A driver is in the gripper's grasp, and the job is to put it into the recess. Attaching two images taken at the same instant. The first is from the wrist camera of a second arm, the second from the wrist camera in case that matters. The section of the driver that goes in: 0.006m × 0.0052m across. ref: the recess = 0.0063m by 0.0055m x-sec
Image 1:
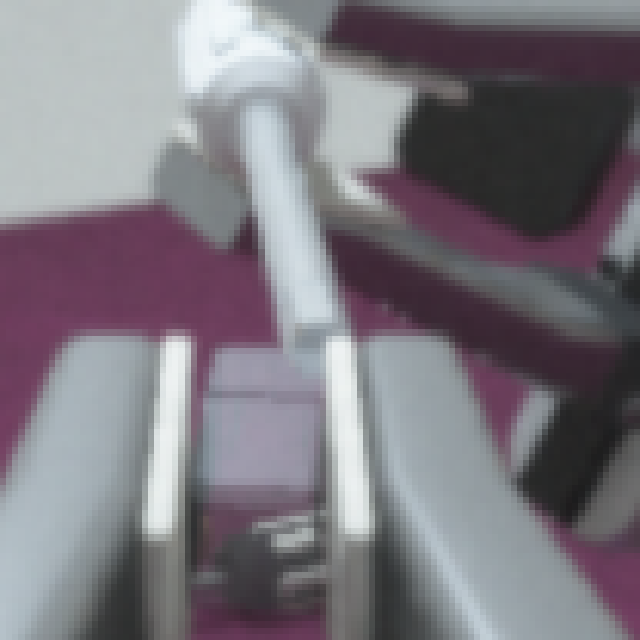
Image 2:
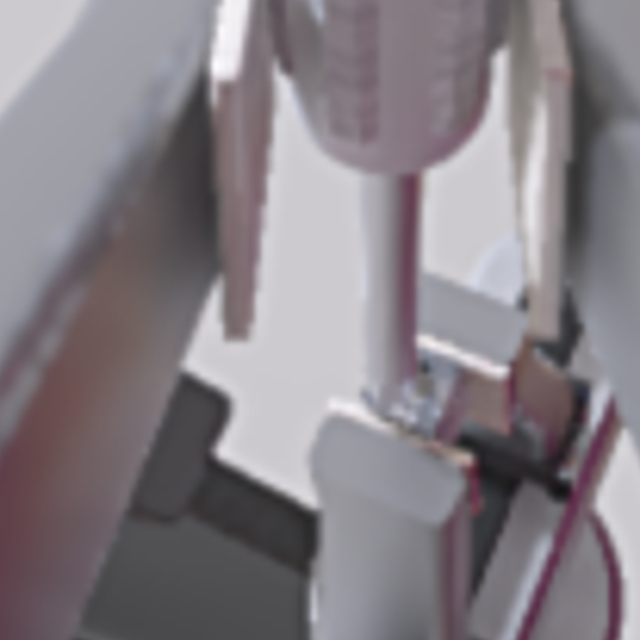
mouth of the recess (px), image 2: [410, 380]
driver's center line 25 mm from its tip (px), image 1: [297, 260]
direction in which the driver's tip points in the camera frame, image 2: [0.00, 0.49, 0.87]
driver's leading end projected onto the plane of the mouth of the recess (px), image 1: [312, 409]
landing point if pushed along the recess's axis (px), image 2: [401, 403]
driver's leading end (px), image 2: [391, 386]
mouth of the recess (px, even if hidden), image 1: [274, 407]
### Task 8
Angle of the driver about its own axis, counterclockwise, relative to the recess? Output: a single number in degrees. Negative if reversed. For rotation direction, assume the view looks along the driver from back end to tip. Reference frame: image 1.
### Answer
24
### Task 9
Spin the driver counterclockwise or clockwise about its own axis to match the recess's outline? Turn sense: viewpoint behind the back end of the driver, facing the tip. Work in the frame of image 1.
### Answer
clockwise
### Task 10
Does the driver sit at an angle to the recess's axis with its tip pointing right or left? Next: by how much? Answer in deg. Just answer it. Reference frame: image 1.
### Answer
8° right
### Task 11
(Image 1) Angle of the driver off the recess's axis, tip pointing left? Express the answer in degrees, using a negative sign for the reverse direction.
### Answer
-8
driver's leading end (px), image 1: [320, 351]
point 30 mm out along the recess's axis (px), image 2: [384, 329]
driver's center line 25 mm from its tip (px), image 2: [391, 317]
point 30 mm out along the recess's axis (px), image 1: [298, 271]
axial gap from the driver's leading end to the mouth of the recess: 11.7 mm
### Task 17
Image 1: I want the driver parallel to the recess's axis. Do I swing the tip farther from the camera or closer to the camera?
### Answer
farther
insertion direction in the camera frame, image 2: [0.10, 0.39, 0.92]
